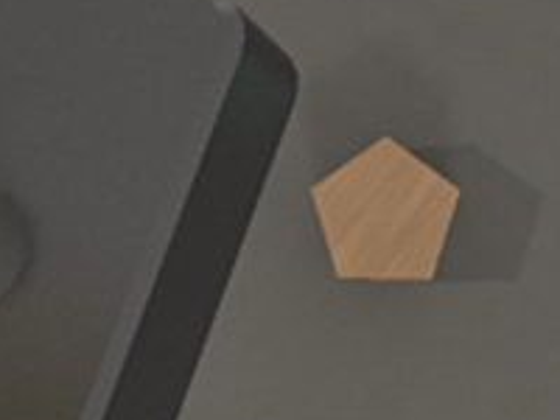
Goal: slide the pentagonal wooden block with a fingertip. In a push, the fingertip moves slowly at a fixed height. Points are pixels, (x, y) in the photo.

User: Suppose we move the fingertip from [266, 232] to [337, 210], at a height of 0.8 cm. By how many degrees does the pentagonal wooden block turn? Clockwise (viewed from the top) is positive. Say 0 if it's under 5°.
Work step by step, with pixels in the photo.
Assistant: In the photo, it goes mostly right.
The center of mass is at [385, 218].
The push's line passes above the center of mass.
Pushing right, above the center of mass, turns it clockwise.
Answer: 14
